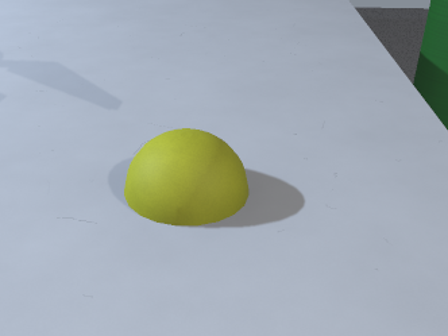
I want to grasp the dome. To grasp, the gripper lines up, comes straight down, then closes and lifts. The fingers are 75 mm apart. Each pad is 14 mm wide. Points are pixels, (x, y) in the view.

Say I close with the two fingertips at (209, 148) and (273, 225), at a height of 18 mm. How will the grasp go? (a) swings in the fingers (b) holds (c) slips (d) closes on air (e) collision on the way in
e
